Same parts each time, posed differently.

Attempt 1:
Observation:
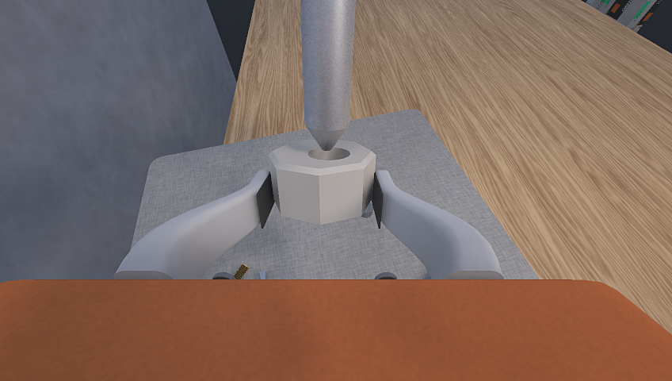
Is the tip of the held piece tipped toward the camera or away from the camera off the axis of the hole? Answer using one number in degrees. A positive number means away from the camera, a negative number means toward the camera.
+5

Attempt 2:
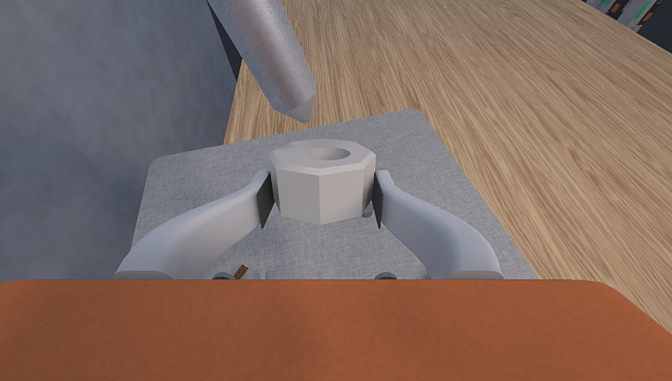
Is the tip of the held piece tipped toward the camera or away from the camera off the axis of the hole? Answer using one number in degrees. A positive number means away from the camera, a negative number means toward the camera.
+23

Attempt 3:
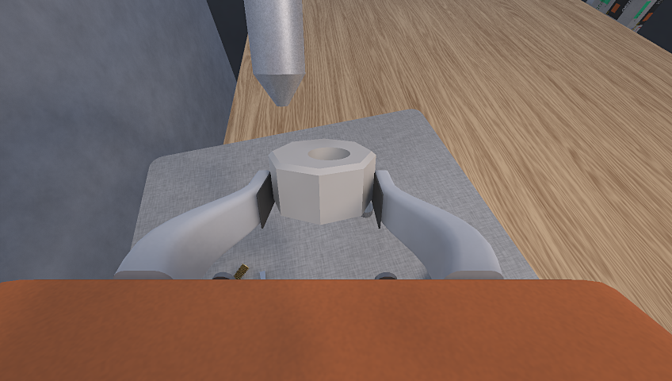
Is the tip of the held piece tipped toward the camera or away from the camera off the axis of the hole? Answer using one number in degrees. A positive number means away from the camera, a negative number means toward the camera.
0
